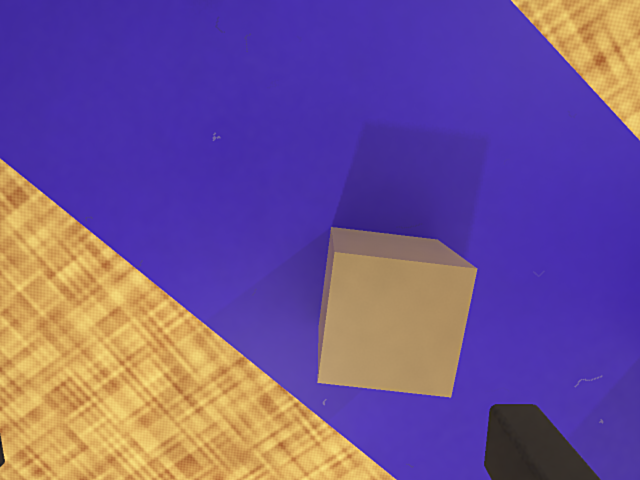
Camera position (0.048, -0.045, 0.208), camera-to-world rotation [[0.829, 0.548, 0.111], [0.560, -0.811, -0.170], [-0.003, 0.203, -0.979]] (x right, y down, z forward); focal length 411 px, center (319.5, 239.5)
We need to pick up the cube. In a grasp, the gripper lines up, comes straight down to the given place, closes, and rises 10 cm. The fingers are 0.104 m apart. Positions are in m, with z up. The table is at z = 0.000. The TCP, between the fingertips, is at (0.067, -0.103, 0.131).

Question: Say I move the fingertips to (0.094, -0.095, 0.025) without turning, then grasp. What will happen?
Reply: It's held firmly, and lifts cleanly.

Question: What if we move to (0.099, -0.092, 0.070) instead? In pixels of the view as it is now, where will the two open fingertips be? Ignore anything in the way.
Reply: (219, 344) and (506, 346)

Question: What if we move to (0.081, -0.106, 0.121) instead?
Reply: (75, 444) and (505, 448)
